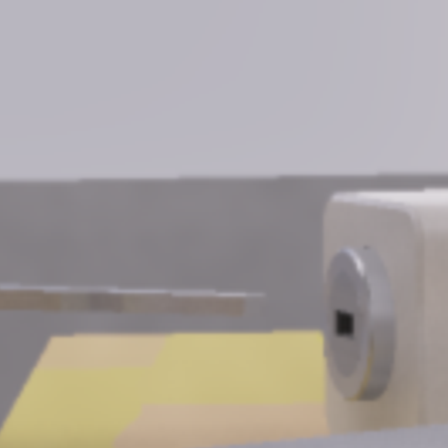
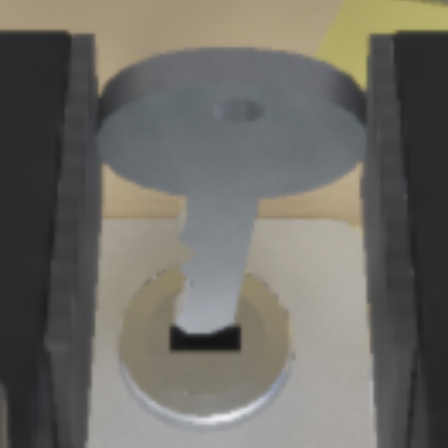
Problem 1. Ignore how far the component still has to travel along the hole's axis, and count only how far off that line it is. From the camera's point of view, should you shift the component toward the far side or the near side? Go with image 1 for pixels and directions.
The far side

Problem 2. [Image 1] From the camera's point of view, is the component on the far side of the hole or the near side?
The near side

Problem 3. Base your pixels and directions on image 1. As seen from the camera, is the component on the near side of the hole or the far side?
near

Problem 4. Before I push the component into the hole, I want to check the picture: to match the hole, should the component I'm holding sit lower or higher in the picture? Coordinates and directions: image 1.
lower

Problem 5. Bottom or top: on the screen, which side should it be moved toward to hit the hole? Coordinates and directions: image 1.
bottom

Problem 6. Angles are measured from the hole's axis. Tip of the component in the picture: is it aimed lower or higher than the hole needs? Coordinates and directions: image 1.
lower

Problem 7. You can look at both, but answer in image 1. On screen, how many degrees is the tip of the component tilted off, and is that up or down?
4°, down

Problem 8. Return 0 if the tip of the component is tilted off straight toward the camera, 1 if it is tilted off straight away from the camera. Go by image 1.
0

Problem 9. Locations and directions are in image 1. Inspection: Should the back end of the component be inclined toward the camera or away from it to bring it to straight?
The back end should be inclined 4° toward the camera.
